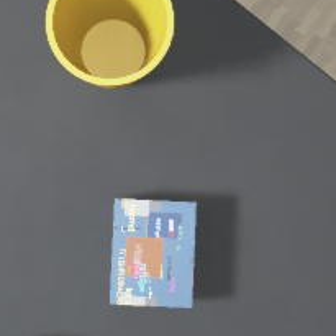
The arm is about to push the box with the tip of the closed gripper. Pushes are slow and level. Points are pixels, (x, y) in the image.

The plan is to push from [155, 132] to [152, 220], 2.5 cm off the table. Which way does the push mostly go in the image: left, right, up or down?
down

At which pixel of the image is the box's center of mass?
[152, 251]

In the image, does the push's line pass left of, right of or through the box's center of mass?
Through it

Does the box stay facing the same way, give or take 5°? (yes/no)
yes
